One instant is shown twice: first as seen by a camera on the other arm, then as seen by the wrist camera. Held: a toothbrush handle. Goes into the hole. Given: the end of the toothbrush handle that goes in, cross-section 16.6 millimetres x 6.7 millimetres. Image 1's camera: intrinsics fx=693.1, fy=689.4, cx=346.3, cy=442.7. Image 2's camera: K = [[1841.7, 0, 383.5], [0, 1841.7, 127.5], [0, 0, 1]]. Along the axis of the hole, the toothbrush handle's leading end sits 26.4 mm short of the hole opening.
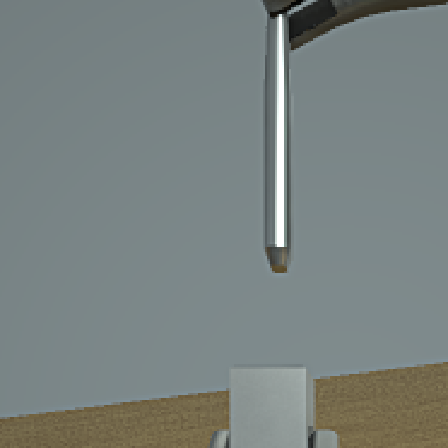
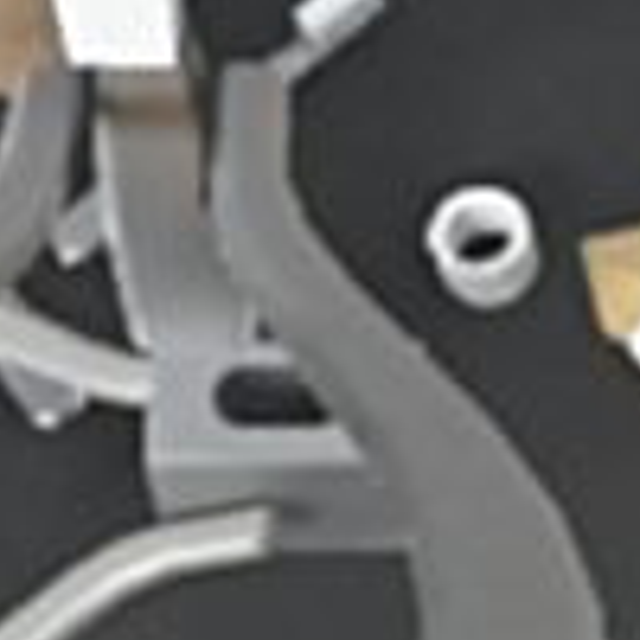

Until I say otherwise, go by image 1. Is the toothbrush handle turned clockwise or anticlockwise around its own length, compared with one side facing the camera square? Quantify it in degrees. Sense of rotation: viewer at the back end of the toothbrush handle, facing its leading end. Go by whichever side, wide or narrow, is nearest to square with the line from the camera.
6° clockwise
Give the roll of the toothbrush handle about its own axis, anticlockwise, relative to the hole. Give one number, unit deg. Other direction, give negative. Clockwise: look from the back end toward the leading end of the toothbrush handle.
0
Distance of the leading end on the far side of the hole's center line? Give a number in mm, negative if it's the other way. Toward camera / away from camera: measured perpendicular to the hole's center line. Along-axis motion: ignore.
-10
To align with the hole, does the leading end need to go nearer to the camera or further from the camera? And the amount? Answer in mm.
10 mm further
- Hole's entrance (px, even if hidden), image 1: (274, 371)
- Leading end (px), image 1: (278, 268)
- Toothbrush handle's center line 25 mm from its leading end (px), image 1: (278, 174)
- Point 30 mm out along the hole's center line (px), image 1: (273, 264)
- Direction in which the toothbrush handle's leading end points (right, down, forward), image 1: [0.00, 1.00, 0.02]
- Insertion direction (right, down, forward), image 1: [0.00, 1.00, 0.02]
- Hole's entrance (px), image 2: (278, 396)
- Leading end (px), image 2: (196, 341)
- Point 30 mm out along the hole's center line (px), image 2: (272, 315)
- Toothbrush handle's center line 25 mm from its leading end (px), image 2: (183, 263)
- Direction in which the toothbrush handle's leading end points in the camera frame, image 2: [-0.02, 0.49, 0.87]
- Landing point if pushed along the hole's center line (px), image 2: (208, 411)
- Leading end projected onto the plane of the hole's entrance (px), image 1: (279, 367)
